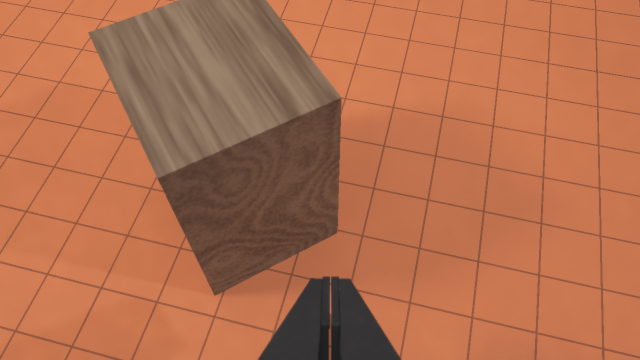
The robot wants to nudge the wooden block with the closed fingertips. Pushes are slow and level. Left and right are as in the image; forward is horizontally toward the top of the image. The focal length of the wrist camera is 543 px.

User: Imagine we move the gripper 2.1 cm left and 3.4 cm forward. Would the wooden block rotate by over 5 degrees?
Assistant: No

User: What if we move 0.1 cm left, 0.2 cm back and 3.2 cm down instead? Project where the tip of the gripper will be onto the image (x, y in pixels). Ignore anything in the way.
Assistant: [325, 357]

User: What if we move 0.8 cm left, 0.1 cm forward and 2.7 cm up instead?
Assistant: [284, 253]

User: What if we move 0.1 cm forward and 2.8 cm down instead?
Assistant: [329, 339]

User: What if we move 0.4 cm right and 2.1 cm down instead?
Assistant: [345, 337]
